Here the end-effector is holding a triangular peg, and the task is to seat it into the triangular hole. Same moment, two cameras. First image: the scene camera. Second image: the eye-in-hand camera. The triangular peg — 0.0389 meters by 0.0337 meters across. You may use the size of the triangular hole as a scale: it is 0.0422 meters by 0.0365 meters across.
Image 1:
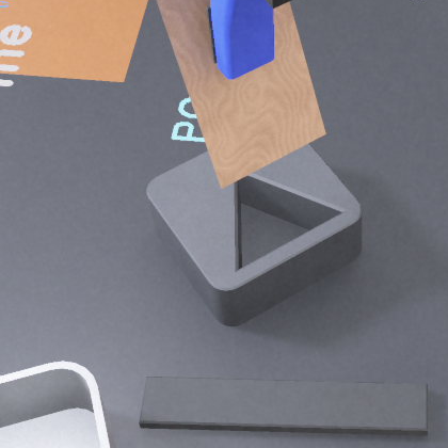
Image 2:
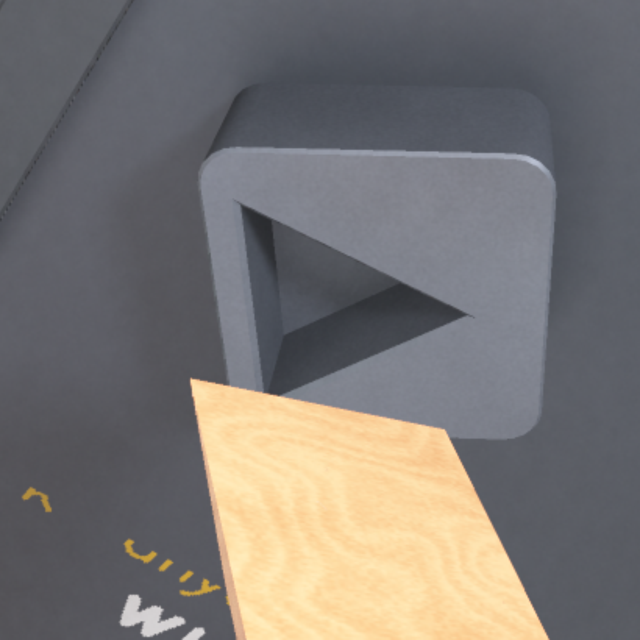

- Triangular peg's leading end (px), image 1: (258, 148)
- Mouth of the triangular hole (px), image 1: (272, 215)
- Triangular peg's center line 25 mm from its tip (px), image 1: (237, 82)
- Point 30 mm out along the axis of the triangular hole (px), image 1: (267, 161)
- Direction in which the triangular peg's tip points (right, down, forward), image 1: [0.20, 0.82, 0.53]
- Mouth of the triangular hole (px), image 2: (323, 315)
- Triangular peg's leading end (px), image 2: (291, 468)
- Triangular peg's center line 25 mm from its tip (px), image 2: (335, 613)
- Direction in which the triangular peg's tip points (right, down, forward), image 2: [-0.35, -0.50, 0.79]
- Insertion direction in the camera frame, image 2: [0.03, -0.54, 0.84]
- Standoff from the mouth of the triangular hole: 3.74 cm
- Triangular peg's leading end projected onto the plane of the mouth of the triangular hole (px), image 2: (329, 304)
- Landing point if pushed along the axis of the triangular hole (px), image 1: (265, 216)
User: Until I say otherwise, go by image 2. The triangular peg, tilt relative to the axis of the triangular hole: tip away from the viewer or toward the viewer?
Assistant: Away
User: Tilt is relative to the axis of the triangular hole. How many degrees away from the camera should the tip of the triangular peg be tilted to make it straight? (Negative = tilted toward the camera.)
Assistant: -6°
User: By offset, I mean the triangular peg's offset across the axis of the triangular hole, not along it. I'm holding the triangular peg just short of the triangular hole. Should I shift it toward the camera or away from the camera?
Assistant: I should shift it away from the camera.
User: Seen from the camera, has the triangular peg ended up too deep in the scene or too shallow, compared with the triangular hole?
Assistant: Too shallow
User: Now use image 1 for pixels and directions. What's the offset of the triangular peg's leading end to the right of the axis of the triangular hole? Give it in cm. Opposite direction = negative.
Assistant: -0.26
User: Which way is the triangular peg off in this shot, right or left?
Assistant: It's off to the left.
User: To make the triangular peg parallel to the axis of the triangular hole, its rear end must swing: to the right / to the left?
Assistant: Right
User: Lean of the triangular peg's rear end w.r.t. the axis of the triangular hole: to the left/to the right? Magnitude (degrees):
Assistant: Left, 10°
